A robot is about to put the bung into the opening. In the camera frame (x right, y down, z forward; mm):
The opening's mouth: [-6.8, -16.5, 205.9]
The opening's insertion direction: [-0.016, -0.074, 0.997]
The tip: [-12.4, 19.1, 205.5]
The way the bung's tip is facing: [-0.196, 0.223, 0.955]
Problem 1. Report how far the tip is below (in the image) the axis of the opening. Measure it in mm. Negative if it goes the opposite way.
35.4

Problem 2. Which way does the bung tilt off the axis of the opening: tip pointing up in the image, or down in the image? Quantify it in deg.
17.1° down

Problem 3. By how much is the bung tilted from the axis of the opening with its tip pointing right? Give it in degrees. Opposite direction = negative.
-10.4

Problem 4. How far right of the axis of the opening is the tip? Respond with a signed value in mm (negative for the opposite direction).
-5.7
